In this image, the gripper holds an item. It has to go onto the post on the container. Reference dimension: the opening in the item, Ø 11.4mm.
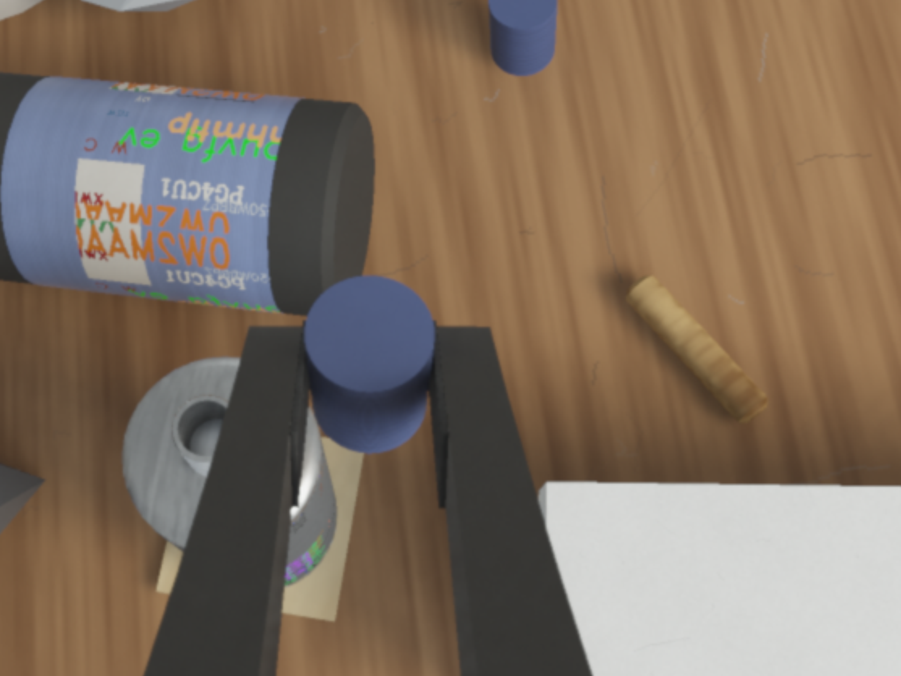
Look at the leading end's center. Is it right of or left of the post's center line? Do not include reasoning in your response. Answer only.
right
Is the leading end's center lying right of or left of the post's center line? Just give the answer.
right
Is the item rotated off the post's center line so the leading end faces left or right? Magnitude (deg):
left, 1°
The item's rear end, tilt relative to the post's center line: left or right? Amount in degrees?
right, 1°
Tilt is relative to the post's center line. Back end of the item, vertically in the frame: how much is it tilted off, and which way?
9°, up
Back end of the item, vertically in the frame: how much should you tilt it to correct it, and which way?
9°, down
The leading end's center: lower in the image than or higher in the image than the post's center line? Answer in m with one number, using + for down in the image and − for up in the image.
0.000
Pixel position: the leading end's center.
(369, 400)
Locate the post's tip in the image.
(205, 428)
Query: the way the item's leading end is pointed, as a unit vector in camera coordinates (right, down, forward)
[0.00, 0.45, 0.89]
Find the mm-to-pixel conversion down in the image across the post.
6.7
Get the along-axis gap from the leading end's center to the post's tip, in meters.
0.017 m
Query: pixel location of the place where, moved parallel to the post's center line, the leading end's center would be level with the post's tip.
(371, 429)
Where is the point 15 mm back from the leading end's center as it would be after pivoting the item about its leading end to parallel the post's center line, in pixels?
(367, 368)
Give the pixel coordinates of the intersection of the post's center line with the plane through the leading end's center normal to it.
(187, 398)
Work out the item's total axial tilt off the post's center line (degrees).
9°
